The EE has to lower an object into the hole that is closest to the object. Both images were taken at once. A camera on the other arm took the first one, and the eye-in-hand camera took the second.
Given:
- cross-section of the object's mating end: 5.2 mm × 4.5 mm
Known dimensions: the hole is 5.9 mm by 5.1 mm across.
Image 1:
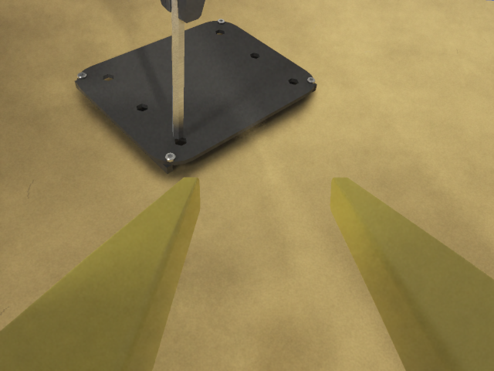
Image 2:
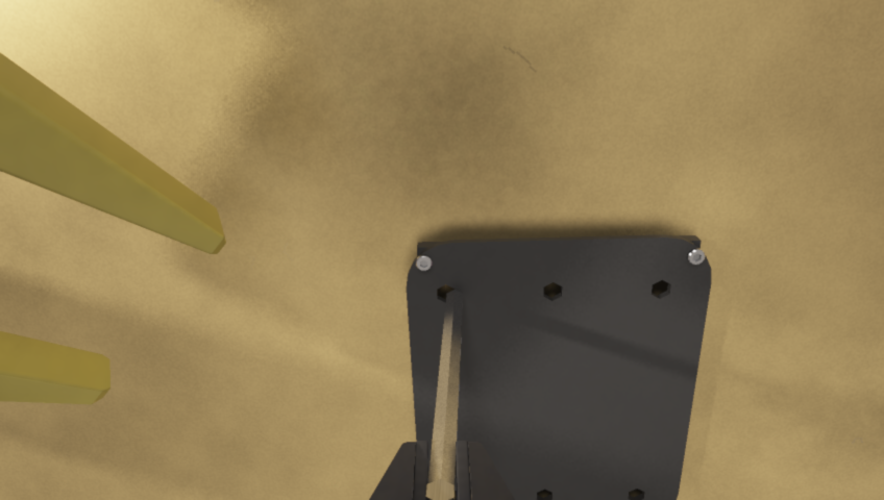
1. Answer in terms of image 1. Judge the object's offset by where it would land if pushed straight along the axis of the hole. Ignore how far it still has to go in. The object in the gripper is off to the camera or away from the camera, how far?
Away from the camera, 2.3 mm.
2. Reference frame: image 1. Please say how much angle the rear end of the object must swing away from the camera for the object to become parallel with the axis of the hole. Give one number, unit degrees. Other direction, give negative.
1
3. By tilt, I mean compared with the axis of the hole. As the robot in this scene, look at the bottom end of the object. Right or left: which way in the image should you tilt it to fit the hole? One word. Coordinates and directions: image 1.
right
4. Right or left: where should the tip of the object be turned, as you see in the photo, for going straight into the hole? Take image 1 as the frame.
right
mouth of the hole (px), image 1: [180, 141]
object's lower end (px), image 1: [177, 135]
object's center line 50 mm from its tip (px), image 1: [178, 37]
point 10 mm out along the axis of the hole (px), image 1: [180, 124]
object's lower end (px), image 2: [454, 297]
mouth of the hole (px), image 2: [446, 293]
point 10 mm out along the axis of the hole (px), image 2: [445, 310]
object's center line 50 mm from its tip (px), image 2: [446, 415]
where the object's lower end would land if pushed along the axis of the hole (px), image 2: [454, 295]
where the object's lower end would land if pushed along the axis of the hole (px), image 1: [178, 137]
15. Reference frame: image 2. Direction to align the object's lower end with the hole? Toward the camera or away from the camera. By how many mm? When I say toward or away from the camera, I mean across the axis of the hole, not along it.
toward, 0.3 mm
